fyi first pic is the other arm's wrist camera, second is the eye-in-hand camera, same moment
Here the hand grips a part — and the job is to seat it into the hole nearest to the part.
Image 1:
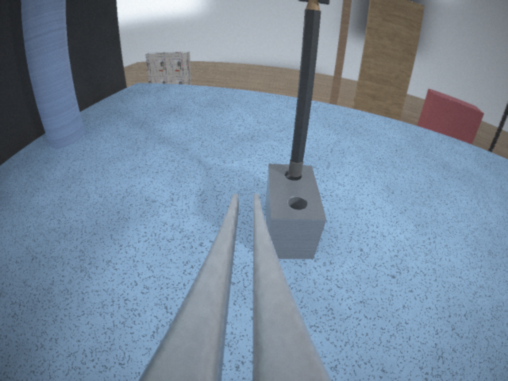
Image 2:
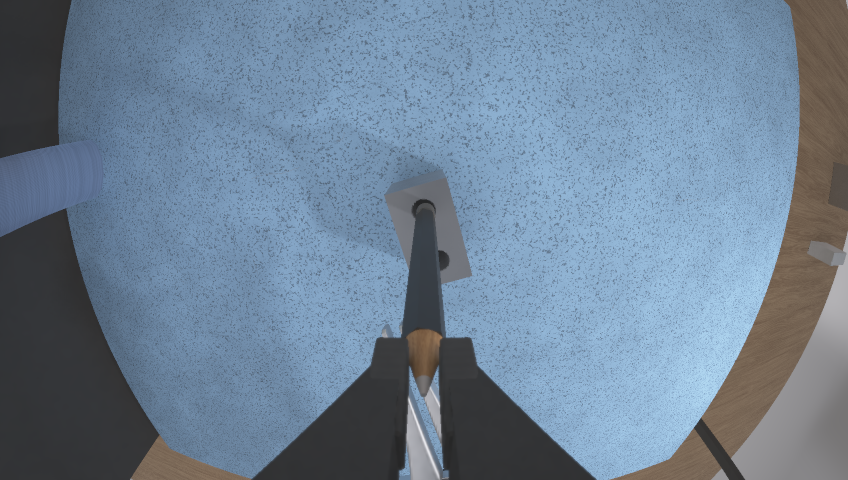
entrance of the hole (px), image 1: (293, 175)
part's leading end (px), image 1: (294, 174)
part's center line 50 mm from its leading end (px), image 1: (302, 112)
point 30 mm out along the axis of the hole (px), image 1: (298, 140)
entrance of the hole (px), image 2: (423, 210)
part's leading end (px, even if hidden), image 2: (425, 211)
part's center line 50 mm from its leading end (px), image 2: (425, 240)
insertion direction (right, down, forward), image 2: [0.00, -0.32, 0.95]
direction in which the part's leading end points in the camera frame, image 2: [0.01, -0.32, 0.95]
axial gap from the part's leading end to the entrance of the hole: 1.3 mm
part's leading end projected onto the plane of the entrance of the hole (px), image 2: (425, 210)
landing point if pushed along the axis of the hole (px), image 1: (294, 175)

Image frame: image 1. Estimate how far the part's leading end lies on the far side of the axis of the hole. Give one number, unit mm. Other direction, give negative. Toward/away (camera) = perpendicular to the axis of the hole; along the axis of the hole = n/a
-0.2
